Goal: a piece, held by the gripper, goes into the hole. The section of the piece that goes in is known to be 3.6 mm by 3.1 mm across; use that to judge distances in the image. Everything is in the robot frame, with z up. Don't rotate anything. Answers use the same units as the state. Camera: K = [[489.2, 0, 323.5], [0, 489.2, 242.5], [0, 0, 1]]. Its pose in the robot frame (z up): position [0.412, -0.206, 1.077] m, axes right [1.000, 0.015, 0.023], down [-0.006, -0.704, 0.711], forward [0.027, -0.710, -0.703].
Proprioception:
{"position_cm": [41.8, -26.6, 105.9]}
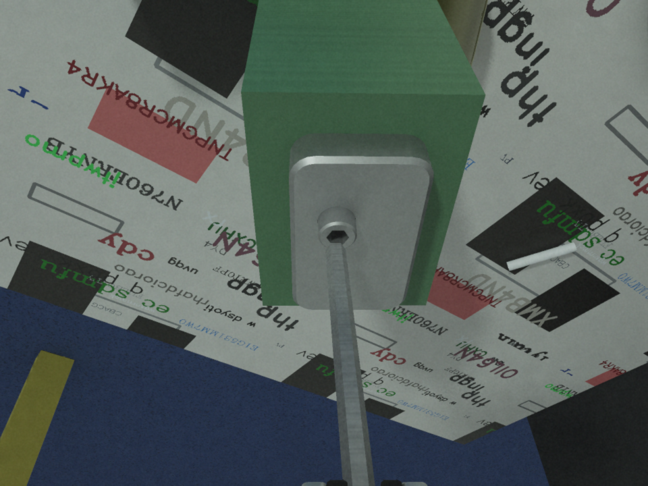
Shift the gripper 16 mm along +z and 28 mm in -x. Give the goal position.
[39.0, -26.6, 107.5]
